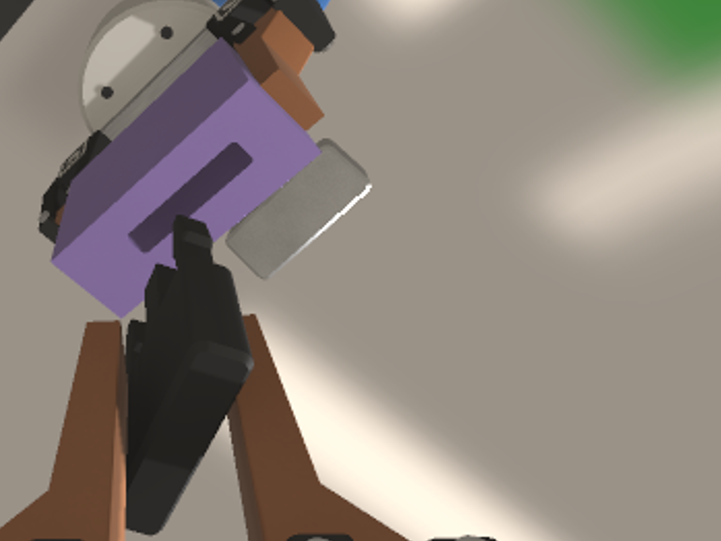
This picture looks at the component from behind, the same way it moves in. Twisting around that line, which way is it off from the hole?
Counterclockwise.
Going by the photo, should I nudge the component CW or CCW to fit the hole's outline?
Nudge it 25° CW.
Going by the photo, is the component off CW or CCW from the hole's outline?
It's off 25° CCW.
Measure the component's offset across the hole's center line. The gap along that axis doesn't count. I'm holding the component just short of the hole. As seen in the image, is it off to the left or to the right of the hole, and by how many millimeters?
To the left, 7.1 mm
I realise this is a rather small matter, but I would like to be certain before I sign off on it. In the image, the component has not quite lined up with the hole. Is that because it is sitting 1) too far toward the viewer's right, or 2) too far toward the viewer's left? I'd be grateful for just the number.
2
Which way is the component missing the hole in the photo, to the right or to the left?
It's missing it to the left.
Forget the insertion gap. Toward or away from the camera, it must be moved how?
Toward the camera
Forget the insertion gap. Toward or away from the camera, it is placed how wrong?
Too far away from the camera
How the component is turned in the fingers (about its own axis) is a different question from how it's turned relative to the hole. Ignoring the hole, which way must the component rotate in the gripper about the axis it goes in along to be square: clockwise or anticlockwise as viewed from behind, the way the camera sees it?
anticlockwise
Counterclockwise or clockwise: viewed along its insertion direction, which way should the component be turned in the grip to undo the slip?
It should be turned counterclockwise in the grip.
